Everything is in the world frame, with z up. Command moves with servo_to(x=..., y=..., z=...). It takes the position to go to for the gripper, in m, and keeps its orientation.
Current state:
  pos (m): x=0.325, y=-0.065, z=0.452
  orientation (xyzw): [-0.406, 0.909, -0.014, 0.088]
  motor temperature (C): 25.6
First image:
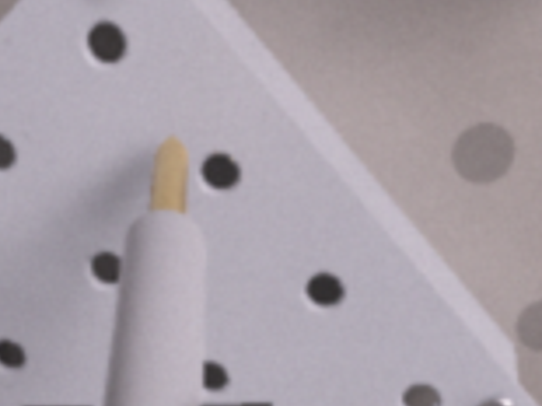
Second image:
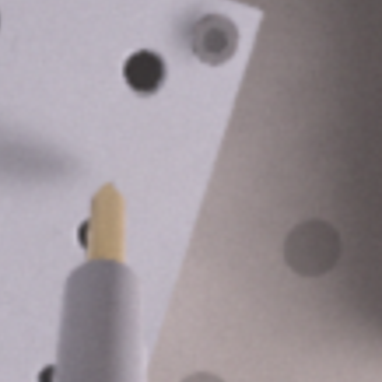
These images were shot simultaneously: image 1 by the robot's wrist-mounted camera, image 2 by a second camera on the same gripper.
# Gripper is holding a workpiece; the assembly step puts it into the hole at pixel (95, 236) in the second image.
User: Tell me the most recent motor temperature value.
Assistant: 25.6 C
